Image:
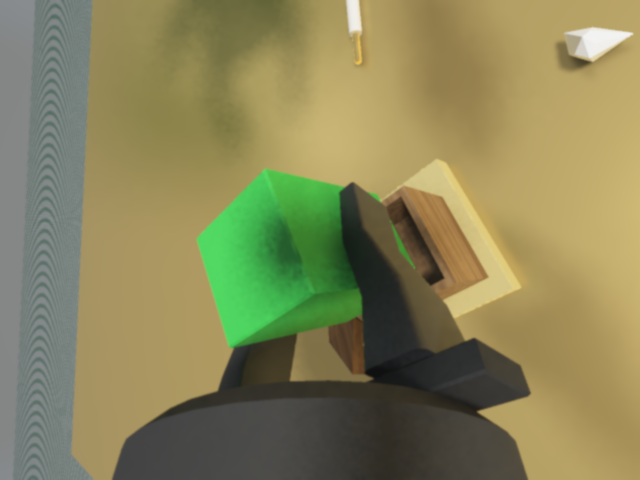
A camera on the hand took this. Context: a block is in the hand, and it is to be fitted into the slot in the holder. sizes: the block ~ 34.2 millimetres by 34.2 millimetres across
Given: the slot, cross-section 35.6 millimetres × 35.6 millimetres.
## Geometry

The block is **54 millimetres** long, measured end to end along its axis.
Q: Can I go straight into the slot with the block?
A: Yes. It's lined up and straight, so slide it straight in.

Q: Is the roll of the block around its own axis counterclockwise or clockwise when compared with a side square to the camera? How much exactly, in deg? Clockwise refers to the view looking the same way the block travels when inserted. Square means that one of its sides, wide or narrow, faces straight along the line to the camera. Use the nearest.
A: 28 degrees counterclockwise

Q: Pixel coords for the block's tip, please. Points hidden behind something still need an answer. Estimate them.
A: [362, 259]

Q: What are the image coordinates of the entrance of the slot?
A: [385, 258]

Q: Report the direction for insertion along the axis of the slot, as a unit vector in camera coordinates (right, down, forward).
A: [0.64, 0.03, 0.77]

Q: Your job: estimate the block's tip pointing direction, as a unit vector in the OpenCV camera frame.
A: [0.64, 0.03, 0.77]

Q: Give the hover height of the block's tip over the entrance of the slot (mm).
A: 17

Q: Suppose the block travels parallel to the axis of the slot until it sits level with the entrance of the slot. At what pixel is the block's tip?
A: [385, 259]
